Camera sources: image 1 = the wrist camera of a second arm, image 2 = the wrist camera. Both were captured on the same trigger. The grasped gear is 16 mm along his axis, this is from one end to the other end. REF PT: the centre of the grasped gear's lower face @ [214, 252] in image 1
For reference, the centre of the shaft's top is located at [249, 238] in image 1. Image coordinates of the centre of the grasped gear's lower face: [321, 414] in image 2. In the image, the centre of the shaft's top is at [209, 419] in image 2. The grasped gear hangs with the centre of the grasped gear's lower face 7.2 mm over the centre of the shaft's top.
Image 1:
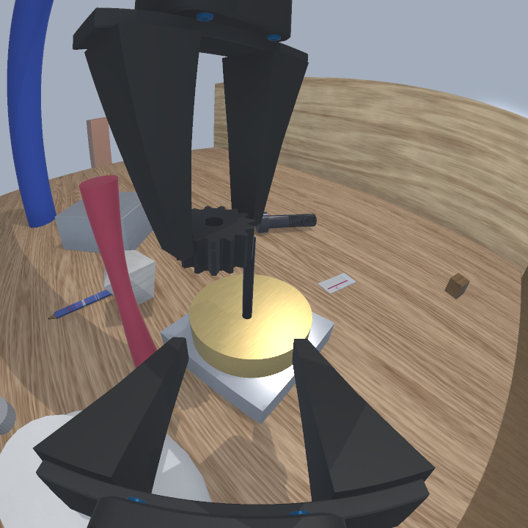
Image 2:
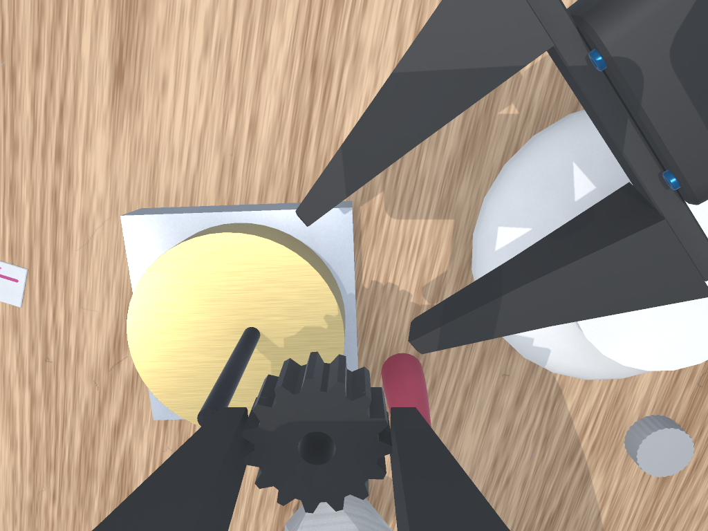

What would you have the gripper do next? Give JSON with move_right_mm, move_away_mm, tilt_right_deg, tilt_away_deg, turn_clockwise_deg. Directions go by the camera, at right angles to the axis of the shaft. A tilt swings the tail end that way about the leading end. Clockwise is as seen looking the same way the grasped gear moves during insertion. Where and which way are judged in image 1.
{"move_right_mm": 18.3, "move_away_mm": 28.0, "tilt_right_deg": -2, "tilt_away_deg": 2, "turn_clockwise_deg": 0}
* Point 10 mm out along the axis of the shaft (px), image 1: [250, 222]
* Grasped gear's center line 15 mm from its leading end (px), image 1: [214, 223]
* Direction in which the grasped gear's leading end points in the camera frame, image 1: [-0.08, 0.82, 0.56]
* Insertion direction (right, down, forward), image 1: [-0.05, 0.84, 0.54]
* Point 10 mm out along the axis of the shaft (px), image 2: [198, 440]
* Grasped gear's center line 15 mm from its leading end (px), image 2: [317, 446]
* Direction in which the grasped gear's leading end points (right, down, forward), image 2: [0.00, -0.22, 0.97]
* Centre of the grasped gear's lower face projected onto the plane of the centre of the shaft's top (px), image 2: [322, 399]
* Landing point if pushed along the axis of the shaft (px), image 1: [214, 265]

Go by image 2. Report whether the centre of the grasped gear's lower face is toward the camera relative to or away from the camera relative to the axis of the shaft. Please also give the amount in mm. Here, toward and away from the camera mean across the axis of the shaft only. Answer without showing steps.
Toward, 16 mm
